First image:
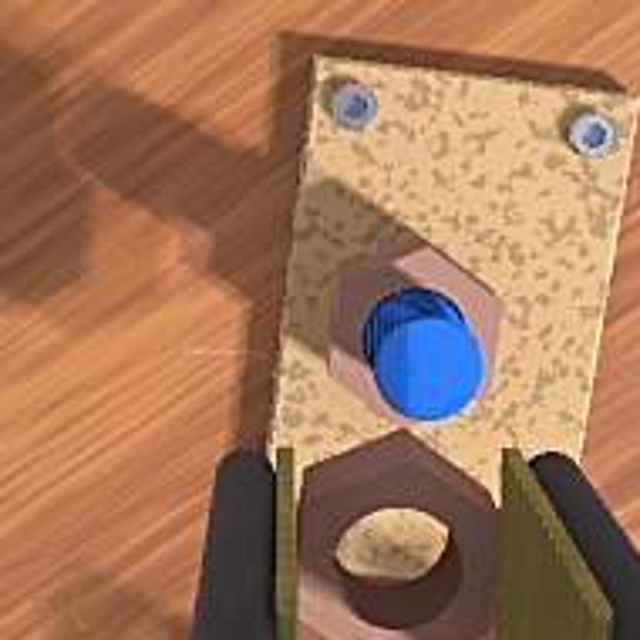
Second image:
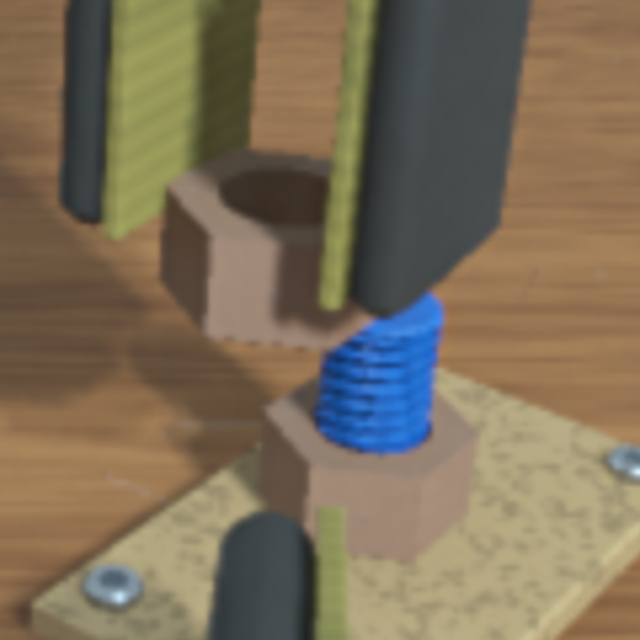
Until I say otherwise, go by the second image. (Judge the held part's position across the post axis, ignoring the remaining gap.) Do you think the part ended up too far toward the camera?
Yes
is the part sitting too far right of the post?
no
